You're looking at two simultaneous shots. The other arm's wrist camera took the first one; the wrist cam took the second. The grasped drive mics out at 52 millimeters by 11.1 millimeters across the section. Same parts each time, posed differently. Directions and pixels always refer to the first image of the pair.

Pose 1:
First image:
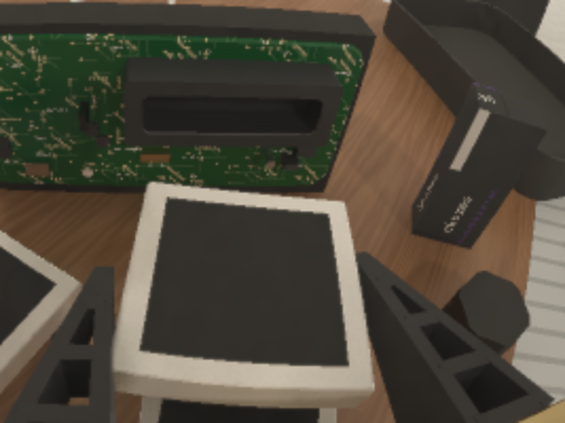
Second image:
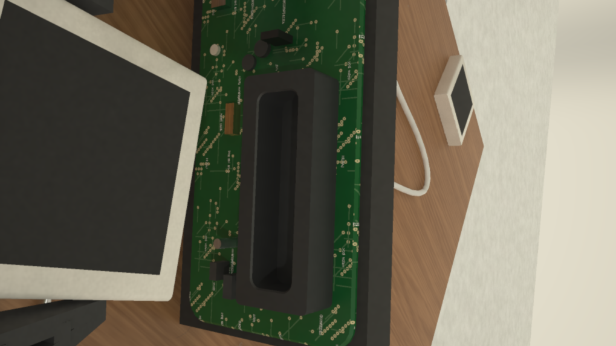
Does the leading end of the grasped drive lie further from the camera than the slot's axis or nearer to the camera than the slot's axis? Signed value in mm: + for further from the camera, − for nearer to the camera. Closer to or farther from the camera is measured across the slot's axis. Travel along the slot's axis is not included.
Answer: 7

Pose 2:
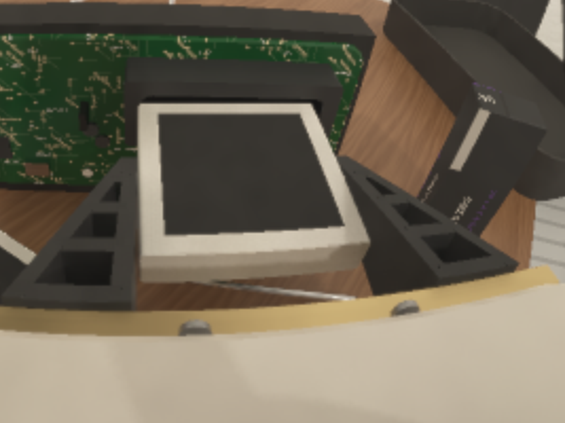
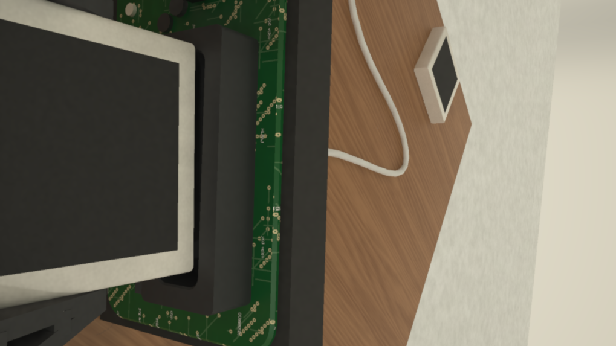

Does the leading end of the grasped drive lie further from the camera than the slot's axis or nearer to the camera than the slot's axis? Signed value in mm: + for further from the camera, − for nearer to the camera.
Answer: -1

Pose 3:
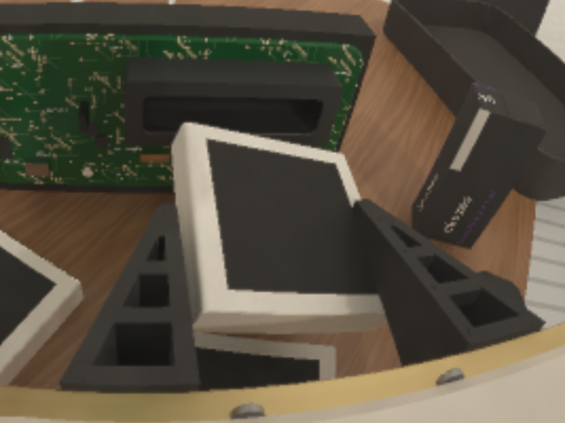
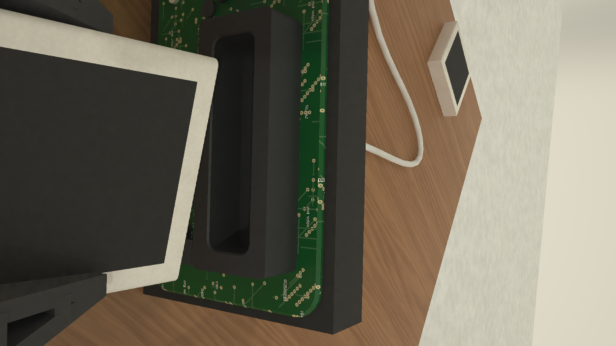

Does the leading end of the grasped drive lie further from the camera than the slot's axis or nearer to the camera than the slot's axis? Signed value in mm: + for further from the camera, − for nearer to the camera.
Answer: 5

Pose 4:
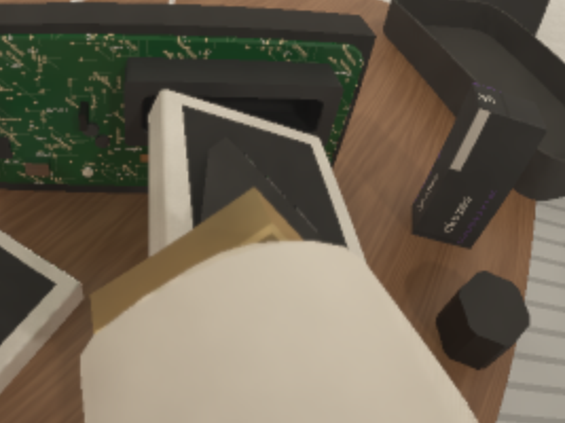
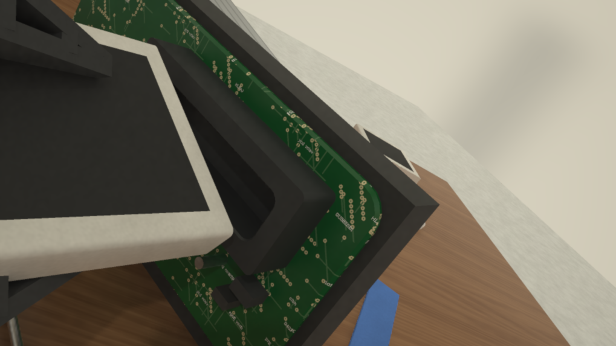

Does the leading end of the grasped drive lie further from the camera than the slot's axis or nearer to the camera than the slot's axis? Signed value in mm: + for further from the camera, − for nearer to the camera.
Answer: 0
